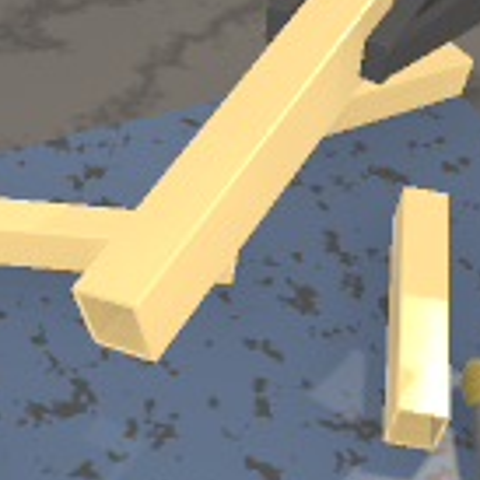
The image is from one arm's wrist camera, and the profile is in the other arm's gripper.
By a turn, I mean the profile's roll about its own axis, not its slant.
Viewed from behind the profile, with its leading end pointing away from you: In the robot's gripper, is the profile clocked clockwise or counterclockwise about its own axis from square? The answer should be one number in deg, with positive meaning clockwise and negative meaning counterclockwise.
+14
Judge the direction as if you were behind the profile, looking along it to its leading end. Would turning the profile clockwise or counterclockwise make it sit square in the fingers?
counterclockwise
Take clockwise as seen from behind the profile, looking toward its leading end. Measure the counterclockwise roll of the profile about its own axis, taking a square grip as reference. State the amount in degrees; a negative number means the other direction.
-14
